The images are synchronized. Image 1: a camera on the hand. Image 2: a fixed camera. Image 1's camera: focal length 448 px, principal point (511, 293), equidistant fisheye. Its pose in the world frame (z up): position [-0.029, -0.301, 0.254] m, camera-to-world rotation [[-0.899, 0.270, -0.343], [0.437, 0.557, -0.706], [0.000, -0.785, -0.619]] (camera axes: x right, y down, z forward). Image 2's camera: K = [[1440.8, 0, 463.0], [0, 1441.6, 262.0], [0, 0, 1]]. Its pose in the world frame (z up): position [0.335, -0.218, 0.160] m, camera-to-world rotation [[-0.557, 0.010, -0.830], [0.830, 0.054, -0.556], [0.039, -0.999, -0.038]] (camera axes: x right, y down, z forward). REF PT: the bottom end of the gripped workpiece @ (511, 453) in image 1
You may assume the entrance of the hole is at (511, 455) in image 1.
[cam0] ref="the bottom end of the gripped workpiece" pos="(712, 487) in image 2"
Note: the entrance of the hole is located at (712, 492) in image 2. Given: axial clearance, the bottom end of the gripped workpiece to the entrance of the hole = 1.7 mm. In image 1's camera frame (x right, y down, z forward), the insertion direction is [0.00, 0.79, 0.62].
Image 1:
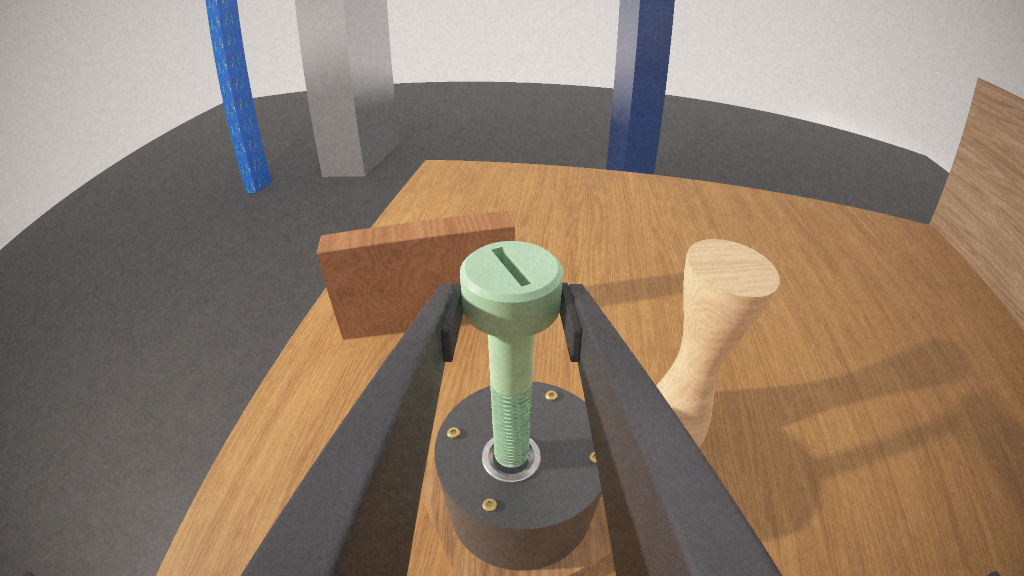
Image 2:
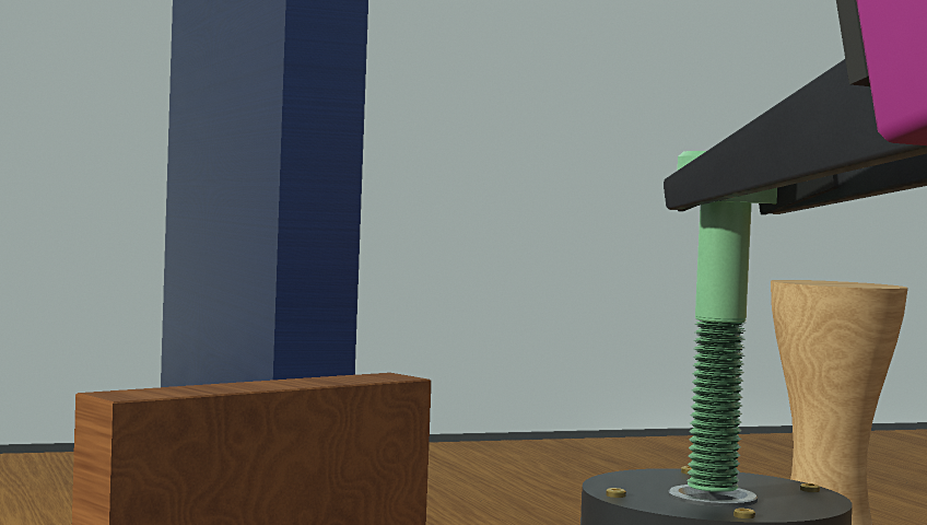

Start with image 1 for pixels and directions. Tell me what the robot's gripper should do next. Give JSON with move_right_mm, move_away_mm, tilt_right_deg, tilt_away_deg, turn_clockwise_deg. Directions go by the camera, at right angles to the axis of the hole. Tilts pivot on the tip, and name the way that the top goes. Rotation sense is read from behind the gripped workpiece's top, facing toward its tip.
{"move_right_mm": 0.0, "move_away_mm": -0.2, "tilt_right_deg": 0, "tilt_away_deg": 0, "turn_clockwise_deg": 0}
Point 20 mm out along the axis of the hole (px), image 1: (511, 431)
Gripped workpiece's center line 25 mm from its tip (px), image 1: (511, 422)
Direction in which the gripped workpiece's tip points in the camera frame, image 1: [0.00, 0.79, 0.62]
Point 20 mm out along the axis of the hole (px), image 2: (715, 428)
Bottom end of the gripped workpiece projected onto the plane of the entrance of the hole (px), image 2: (712, 492)
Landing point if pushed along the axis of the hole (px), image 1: (511, 455)
